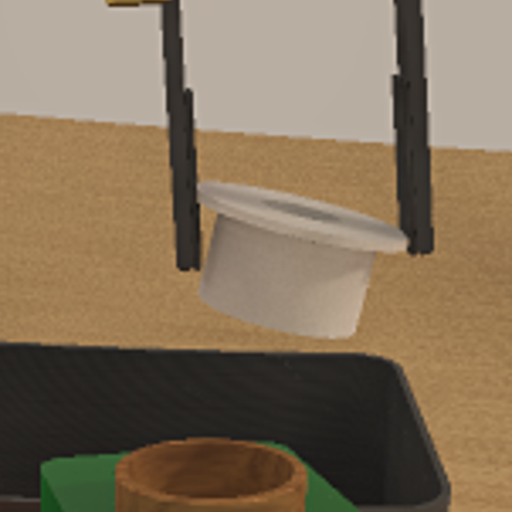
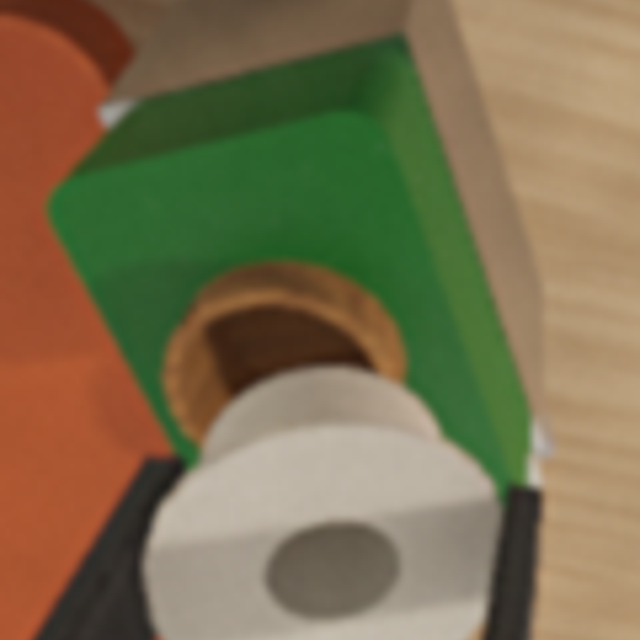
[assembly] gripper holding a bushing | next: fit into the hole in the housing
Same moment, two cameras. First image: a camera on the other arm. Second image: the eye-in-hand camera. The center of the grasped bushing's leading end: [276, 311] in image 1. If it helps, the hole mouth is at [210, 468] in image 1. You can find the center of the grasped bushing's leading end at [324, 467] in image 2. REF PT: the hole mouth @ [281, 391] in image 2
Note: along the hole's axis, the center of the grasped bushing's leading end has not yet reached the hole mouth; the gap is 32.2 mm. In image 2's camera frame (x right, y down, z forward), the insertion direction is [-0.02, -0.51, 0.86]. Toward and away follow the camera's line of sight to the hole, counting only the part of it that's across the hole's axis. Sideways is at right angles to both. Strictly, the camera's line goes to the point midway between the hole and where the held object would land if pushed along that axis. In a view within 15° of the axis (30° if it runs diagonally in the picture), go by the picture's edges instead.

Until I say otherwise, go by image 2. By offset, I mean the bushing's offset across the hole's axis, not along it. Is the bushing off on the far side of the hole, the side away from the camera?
No
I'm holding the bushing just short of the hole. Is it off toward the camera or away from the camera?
It's off toward the camera.
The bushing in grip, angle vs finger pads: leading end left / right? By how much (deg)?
17° left
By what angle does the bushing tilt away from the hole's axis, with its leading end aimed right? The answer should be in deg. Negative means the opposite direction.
-12
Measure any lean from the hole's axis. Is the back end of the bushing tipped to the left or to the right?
right
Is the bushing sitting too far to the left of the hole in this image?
No
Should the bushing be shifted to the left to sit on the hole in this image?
Yes
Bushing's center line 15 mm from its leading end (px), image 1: [294, 244]
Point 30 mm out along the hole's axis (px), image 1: [212, 332]
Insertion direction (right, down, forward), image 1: [-0.01, 1.00, 0.00]
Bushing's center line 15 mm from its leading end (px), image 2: [330, 535]
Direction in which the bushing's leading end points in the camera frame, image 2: [-0.24, -0.50, 0.83]
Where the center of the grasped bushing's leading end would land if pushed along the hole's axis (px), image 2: [357, 349]
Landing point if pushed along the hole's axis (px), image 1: [273, 454]
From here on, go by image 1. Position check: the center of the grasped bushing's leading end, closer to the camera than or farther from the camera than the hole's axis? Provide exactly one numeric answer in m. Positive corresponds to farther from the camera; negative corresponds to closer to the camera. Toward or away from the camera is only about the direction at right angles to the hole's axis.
0.0097
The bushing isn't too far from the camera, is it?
Yes, it is.
